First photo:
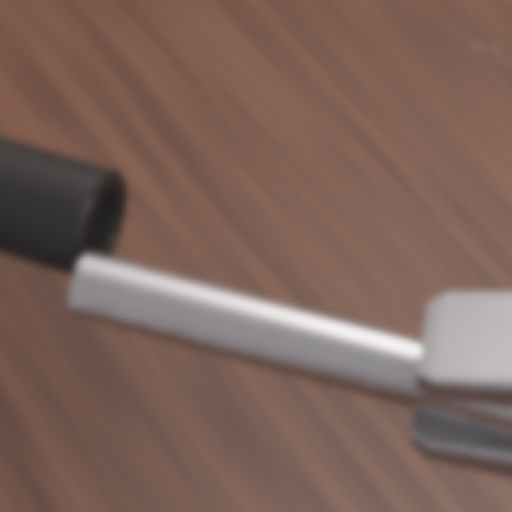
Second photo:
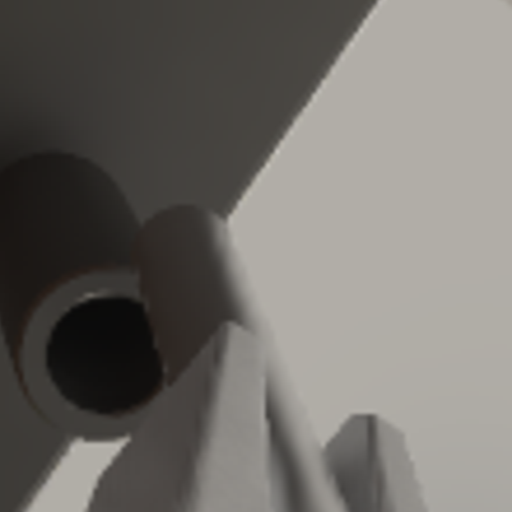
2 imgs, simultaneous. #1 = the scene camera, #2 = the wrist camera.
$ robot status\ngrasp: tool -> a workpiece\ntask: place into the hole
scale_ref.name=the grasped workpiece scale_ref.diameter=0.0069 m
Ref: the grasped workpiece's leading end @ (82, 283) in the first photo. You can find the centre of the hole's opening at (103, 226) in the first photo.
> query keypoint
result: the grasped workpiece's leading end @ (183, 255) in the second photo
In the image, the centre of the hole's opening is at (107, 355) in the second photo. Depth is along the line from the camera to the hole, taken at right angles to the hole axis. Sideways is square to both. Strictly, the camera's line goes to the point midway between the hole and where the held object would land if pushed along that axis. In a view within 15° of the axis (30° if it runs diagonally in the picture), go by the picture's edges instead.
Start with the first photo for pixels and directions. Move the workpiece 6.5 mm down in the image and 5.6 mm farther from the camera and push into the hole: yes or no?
No. That move goes the wrong way. Tilt the workpiece's back end 3° down in the image and 2° closer to the camera, pivoting on its tip. Move the workpiece 6.5 mm up in the image and 5.6 mm farther from the camera. Then slide it straight in.

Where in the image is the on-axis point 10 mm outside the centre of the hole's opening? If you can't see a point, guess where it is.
(187, 252)

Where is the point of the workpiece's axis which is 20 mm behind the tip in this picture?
(260, 331)

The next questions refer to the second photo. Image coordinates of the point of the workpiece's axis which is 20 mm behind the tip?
(217, 348)

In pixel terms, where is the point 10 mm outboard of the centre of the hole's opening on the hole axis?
(125, 396)

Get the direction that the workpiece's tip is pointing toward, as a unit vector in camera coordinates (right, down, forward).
[-0.09, -0.34, 0.94]

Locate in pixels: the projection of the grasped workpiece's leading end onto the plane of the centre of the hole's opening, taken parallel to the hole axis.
(179, 249)

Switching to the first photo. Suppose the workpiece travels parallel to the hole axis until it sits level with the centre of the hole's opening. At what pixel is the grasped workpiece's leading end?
(67, 279)

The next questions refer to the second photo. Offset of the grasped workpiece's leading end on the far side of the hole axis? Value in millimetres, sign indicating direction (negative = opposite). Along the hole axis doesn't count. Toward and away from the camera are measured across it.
-4.3

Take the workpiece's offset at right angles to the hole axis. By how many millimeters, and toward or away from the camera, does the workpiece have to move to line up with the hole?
4.3 mm away from the camera.
